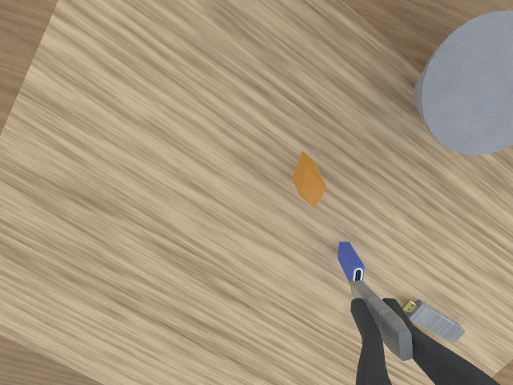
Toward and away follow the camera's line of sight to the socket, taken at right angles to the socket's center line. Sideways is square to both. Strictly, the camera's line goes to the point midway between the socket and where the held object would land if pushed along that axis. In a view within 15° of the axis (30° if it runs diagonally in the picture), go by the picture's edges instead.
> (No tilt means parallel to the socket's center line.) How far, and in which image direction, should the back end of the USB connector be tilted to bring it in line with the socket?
10° to the left

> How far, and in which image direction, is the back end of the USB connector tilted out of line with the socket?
10° to the right

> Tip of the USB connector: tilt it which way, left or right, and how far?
10° to the right

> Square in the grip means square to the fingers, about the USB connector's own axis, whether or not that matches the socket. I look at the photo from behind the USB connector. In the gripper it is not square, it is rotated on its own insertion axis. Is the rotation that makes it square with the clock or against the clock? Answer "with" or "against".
with

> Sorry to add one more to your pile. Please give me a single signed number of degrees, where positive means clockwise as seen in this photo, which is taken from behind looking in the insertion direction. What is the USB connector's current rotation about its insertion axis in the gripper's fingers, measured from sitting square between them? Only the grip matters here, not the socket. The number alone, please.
-9

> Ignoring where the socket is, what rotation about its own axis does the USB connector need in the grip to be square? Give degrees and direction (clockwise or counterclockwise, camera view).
9° clockwise

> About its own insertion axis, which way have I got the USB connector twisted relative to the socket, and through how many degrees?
Counterclockwise, through 8 degrees.

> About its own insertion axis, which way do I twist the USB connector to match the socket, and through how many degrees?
Clockwise, through 8 degrees.

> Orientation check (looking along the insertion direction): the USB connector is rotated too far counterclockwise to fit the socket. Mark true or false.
True

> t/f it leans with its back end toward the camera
true

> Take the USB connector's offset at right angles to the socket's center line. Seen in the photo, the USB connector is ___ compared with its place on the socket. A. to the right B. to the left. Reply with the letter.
B

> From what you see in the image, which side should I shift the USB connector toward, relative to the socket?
The right

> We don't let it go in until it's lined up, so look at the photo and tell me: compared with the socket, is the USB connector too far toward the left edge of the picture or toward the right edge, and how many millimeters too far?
Toward the left edge, 5.0 mm
